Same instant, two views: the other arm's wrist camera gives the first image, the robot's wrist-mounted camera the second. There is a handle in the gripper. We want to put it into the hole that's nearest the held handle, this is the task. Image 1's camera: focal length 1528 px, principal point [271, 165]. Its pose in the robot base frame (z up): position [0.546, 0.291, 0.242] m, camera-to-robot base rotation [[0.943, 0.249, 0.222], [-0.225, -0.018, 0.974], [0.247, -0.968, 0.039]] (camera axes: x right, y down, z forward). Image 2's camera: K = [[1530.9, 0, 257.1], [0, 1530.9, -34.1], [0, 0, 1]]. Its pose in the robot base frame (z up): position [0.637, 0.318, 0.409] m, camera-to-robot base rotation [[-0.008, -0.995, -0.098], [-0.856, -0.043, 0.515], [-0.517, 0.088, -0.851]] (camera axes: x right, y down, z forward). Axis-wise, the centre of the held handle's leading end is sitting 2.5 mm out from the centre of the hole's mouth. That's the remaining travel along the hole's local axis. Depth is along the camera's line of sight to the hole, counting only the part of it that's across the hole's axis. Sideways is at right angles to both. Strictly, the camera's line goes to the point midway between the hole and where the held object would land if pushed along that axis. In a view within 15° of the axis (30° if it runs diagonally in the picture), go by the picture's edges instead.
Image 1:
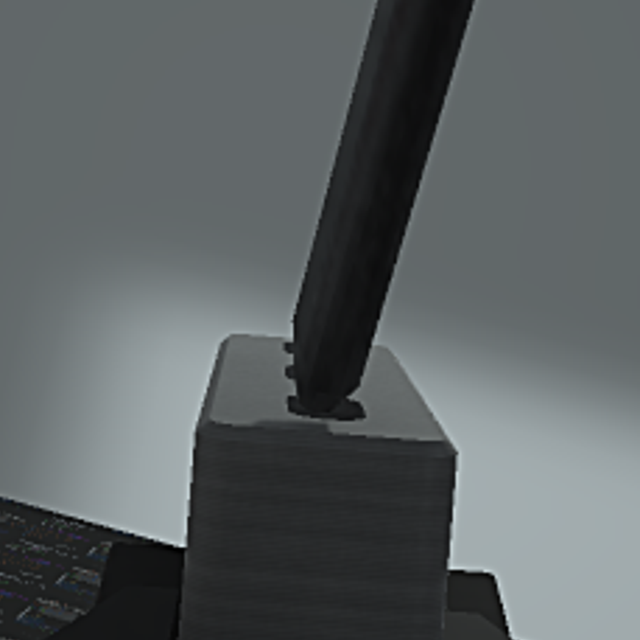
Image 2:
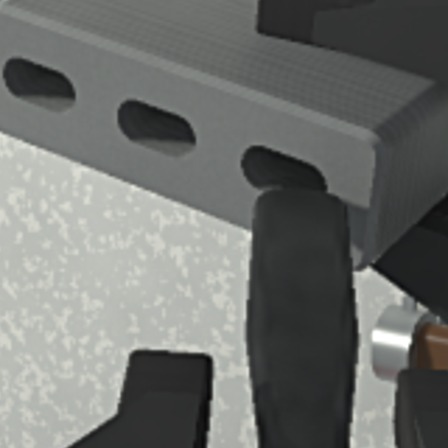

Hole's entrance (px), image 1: [325, 407]
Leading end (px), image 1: [315, 385]
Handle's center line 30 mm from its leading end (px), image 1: [400, 83]
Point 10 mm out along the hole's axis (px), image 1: [334, 296]
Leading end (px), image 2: [300, 200]
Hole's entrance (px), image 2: [283, 176]
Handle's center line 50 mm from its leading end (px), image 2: [302, 375]
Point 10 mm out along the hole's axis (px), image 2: [246, 204]
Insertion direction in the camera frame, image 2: [0.51, -0.26, 0.82]
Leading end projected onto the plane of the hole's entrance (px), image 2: [309, 194]
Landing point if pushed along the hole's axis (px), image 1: [313, 413]
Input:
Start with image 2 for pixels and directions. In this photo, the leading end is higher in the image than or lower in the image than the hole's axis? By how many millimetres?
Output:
Lower, 4.1 mm
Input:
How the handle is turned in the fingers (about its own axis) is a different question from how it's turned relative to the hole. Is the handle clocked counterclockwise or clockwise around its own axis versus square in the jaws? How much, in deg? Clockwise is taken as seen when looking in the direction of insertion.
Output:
0.0 degrees
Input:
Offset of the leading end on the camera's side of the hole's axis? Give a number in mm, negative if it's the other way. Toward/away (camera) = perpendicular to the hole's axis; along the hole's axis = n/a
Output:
+1.7
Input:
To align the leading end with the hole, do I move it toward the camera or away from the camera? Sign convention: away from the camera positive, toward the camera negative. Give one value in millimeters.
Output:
+1.7
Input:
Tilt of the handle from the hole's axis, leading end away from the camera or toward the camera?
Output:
Away
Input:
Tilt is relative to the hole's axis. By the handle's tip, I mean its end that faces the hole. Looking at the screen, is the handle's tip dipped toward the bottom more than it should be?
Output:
No
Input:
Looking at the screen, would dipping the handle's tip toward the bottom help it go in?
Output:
Yes
